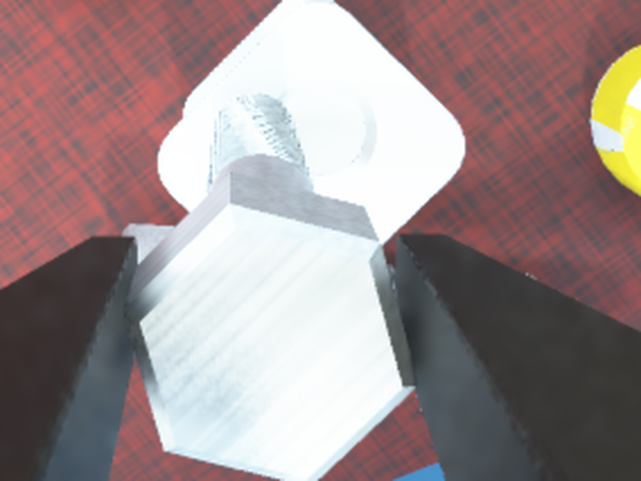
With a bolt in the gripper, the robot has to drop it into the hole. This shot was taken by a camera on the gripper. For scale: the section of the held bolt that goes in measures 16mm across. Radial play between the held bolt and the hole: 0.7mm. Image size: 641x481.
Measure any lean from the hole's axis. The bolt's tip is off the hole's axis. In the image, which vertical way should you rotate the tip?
Down
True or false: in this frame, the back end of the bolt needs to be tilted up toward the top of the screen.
True
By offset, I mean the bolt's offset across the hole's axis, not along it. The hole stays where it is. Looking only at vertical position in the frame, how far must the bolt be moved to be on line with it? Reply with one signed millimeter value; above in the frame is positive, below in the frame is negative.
-1.1 mm
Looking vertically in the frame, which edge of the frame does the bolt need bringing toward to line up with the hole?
The bottom edge
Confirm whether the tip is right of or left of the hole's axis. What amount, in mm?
12.7 mm left
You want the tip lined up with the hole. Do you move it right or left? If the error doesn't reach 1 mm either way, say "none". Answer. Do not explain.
right
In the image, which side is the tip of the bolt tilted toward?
Left
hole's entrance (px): [321, 133]
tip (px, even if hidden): [254, 132]
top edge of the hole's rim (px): [321, 88]
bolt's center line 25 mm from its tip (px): [257, 164]
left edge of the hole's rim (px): [276, 132]
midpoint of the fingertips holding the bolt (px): [266, 284]
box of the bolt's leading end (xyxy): [216, 94, 293, 170]
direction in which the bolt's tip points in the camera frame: [0.01, -0.13, 0.99]
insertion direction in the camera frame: [0.04, -0.10, 0.99]
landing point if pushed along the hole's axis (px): [255, 127]
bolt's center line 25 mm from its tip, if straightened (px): [252, 158]
